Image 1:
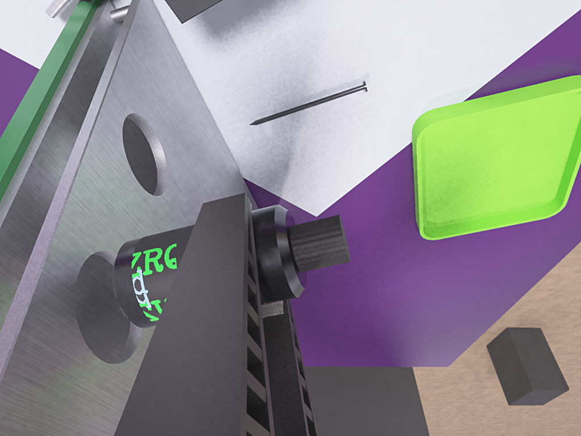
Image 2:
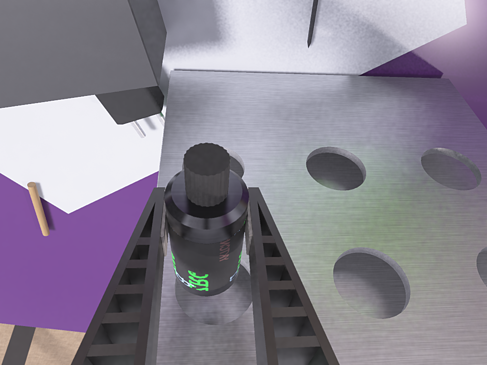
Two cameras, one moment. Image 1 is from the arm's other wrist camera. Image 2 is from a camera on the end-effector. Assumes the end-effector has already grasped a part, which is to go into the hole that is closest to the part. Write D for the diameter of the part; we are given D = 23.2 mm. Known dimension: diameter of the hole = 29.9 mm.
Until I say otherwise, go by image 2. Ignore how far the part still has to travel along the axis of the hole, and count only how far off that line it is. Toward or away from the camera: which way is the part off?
Away from the camera

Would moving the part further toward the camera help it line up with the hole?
Yes

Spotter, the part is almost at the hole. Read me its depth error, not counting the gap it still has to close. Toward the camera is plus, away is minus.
-2.8 mm

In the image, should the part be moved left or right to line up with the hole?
Right

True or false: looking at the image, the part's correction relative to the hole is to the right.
True

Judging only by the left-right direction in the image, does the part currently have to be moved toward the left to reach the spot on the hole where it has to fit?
No
